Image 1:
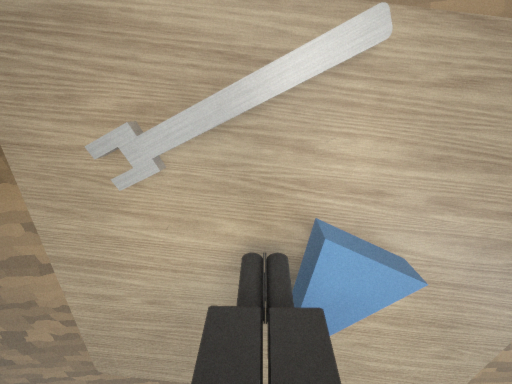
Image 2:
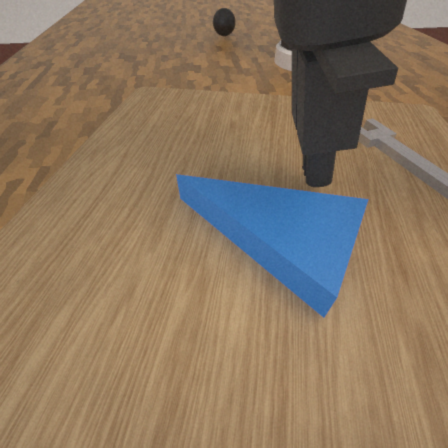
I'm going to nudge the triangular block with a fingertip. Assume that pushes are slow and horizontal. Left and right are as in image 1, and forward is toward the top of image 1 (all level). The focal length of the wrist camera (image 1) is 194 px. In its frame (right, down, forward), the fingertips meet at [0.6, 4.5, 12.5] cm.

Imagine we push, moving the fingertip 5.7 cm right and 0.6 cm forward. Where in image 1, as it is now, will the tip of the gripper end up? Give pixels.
[357, 256]

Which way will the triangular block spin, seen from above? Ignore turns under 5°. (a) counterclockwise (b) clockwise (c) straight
b

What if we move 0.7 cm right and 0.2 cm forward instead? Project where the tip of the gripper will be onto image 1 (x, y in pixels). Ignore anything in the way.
[275, 259]
